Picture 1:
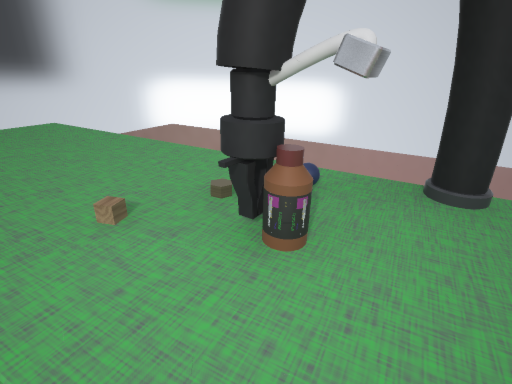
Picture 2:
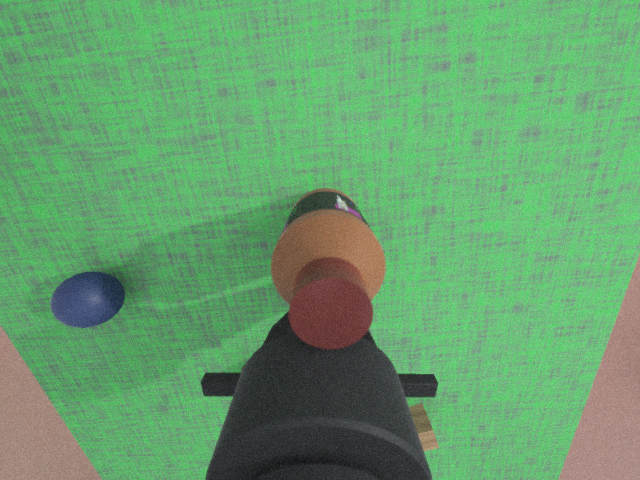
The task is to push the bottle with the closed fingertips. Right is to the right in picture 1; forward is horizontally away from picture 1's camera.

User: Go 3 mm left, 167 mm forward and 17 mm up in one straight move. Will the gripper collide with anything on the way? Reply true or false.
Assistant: false
